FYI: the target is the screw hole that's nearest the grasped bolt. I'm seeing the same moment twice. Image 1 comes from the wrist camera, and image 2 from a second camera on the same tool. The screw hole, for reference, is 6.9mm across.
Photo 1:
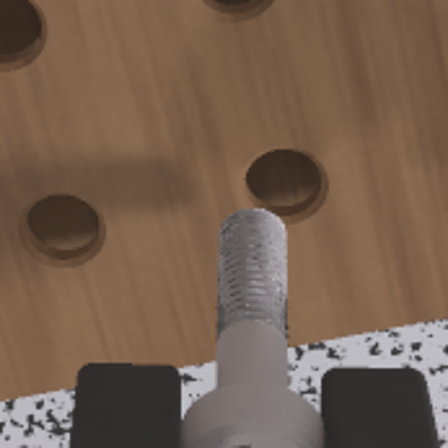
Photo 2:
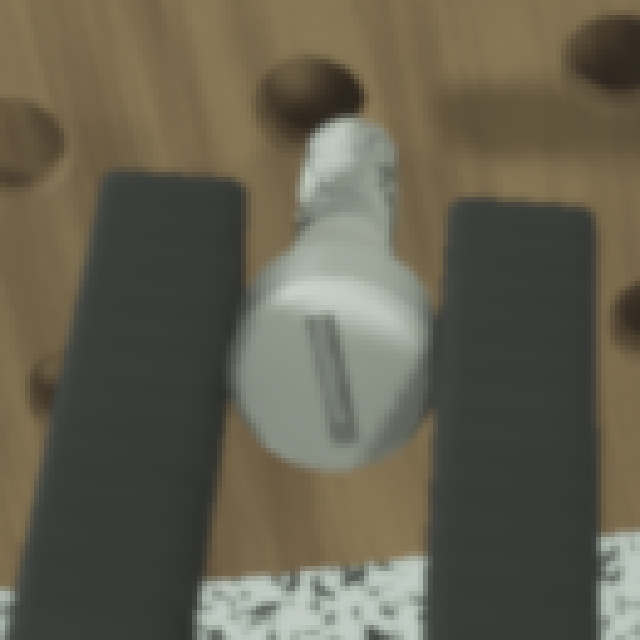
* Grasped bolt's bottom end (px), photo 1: [252, 232]
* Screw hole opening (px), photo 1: [283, 186]
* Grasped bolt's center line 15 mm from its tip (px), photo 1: [252, 347]
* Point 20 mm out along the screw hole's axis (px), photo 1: [289, 300]
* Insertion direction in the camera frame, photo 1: [0.05, -0.50, 0.86]
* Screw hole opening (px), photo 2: [314, 107]
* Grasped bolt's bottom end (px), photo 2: [352, 160]
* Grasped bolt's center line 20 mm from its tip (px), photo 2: [340, 296]
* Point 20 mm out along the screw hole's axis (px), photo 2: [293, 284]
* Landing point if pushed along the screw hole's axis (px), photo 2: [357, 100]
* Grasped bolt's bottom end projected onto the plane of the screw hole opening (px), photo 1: [251, 193]
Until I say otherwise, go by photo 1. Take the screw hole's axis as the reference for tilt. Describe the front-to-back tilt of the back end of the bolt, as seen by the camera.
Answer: Leaning away from the camera
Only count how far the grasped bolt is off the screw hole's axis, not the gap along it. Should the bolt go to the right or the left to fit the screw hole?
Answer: It should go to the right.
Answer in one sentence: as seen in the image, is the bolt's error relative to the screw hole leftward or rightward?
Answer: Its error is leftward.
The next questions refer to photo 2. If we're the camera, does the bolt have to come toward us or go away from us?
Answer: away from us
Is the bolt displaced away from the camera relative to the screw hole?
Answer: No
